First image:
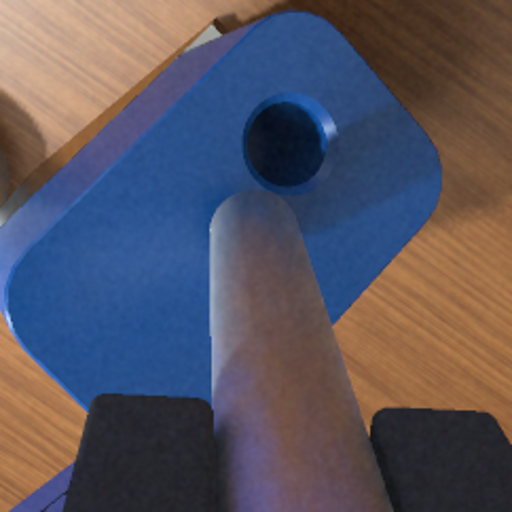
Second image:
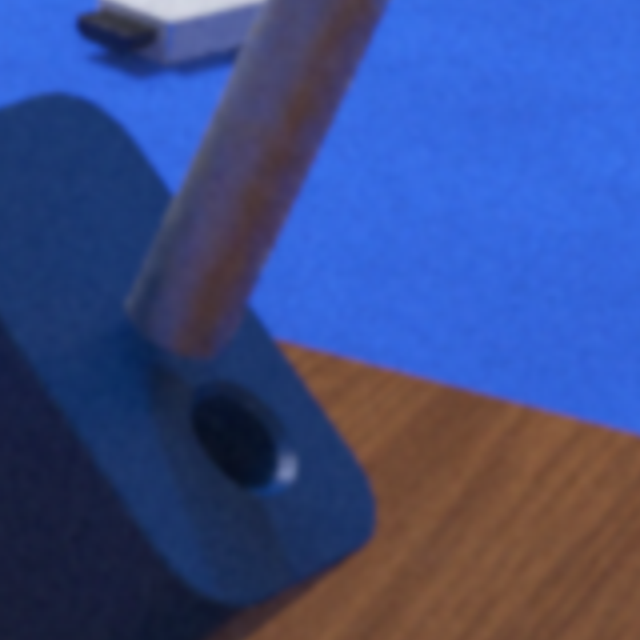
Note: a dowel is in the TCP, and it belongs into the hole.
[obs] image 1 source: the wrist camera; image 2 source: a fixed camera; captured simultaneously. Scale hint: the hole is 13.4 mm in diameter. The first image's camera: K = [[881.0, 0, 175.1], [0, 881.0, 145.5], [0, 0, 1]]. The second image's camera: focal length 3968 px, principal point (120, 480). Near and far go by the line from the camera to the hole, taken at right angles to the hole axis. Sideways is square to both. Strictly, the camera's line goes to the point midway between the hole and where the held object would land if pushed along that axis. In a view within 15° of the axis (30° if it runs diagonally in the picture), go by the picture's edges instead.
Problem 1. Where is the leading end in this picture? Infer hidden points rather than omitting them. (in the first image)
(254, 232)
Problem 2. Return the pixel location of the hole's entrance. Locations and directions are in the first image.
(290, 144)
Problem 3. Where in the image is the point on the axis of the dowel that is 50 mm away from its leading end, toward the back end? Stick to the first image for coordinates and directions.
(282, 402)
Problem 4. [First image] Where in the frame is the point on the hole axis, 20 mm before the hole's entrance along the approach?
(349, 141)
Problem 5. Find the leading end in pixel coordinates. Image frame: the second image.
(177, 325)
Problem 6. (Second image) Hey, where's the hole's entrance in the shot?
(243, 437)
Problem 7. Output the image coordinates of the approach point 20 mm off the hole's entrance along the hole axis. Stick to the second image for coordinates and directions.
(349, 348)
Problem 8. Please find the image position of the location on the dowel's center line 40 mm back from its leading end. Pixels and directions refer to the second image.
(308, 41)
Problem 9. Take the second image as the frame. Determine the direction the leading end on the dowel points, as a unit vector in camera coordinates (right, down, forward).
[-0.36, 0.79, 0.50]
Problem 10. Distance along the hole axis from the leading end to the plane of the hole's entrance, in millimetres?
4.4 mm
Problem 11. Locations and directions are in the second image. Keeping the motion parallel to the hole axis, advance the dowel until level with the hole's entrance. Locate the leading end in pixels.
(154, 345)
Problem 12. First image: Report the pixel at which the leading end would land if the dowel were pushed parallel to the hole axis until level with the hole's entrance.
(243, 230)
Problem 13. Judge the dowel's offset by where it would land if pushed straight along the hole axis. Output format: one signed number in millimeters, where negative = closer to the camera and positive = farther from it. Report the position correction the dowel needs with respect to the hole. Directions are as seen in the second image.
1.5
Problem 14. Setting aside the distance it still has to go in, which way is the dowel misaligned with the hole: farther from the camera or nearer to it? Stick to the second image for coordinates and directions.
Nearer
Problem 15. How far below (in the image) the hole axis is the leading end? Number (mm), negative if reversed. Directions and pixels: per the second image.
-15.1
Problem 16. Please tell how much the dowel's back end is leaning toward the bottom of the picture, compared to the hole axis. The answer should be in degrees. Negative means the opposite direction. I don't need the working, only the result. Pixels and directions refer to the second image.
-21
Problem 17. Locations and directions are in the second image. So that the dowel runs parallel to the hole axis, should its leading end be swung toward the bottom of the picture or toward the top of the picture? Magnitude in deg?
Up, 21°
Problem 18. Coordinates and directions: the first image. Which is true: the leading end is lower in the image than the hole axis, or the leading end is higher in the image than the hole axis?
Lower
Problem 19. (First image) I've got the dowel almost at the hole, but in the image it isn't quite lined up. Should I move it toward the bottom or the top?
top
